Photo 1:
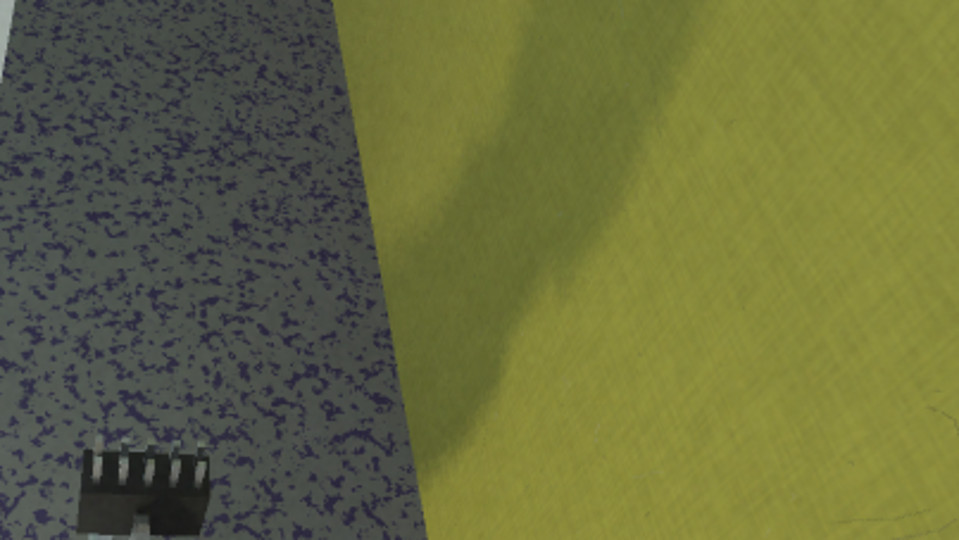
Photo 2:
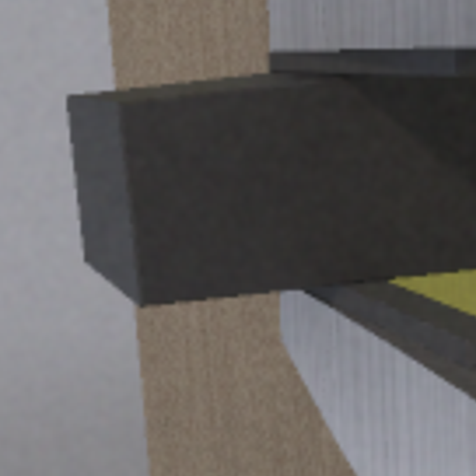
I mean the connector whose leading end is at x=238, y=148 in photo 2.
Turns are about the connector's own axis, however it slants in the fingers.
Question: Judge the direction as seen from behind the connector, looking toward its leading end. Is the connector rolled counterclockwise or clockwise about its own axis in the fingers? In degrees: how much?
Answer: Counterclockwise, 4 degrees
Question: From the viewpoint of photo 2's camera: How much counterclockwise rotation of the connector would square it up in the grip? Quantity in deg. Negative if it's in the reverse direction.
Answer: -4
